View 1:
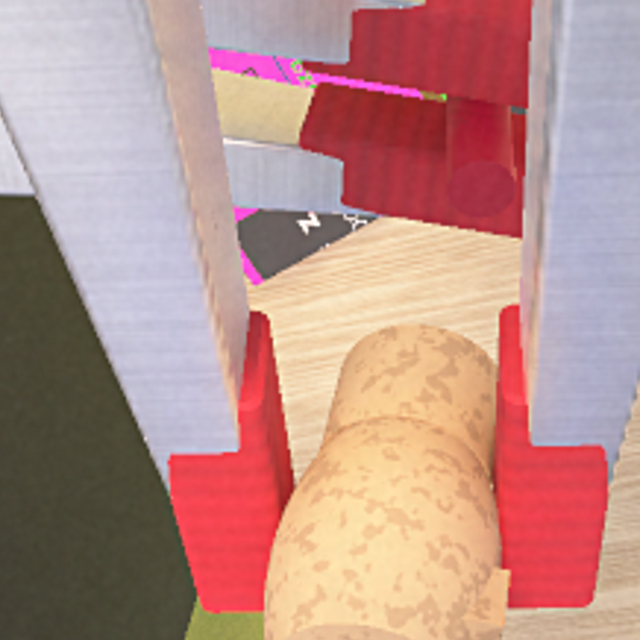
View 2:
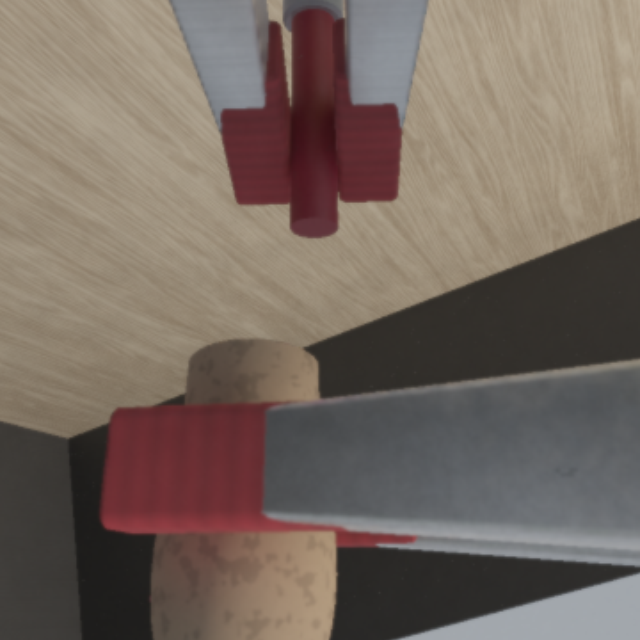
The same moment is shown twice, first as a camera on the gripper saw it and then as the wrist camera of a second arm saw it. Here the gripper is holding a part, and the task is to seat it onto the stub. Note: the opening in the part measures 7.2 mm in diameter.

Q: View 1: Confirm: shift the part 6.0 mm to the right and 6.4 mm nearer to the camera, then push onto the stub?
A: No. Tilt the part's back end 8° to the right, pivoting on its leading end. Then make that move, and push it straight on.
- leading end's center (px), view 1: (422, 387)
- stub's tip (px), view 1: (481, 189)
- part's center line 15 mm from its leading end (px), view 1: (398, 506)
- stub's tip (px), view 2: (314, 228)
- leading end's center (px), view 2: (253, 364)
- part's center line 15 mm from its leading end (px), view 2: (248, 490)
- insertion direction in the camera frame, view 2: [0.00, -0.91, 0.41]
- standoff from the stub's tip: 20.4 mm
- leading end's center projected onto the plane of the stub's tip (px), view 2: (258, 213)
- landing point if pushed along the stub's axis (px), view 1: (422, 245)
